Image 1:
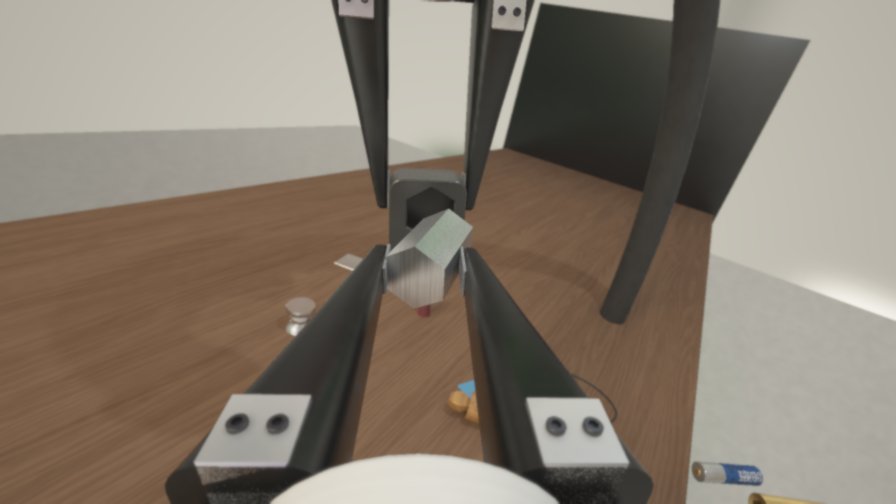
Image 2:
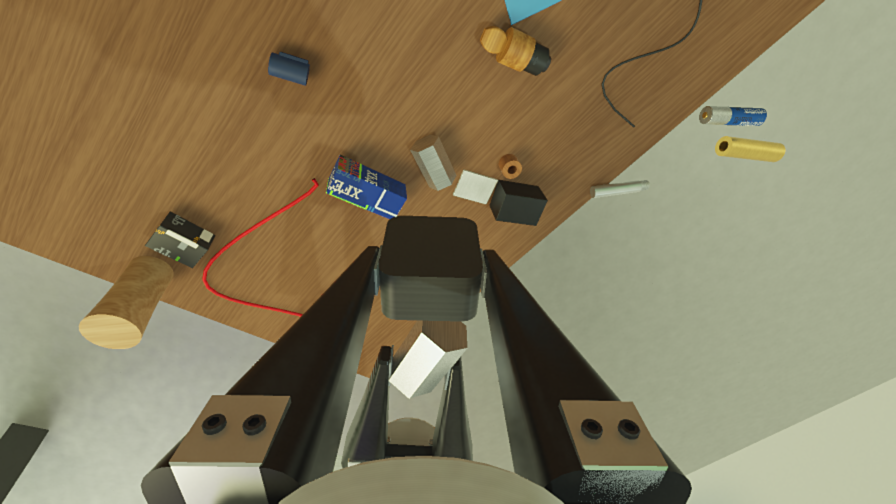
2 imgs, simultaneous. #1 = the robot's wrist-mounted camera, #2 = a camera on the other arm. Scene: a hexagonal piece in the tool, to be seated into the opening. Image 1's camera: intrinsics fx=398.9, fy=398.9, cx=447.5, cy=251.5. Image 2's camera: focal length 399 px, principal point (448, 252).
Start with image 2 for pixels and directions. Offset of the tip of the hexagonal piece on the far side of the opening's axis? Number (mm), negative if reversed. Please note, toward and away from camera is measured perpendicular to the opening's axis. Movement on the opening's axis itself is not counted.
2.0
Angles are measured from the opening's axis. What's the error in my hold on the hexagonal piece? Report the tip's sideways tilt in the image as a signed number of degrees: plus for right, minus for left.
24°
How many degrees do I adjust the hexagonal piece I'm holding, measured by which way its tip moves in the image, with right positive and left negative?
-24°
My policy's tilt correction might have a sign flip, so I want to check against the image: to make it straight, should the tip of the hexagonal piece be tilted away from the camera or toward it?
The tip should be tilted away from the camera.
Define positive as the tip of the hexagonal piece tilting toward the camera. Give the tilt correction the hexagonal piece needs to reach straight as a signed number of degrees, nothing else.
-2
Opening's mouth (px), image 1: (430, 214)
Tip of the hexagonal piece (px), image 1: (447, 236)
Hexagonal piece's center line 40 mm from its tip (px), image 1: (419, 271)
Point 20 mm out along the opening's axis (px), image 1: (432, 227)
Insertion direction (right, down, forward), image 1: [-0.11, -0.42, 0.90]
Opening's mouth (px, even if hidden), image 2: (433, 291)
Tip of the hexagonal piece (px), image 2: (445, 329)
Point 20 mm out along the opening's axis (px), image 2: (432, 320)
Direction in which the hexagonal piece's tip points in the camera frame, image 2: [0.44, -0.70, -0.55]
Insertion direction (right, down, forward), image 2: [0.05, -0.81, -0.58]
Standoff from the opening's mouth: 28.1 mm
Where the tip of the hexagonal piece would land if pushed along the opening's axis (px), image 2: (447, 289)
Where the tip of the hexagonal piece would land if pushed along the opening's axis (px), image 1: (442, 217)
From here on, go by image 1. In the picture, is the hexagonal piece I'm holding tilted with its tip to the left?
No
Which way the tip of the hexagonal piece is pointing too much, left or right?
It points too much to the right.
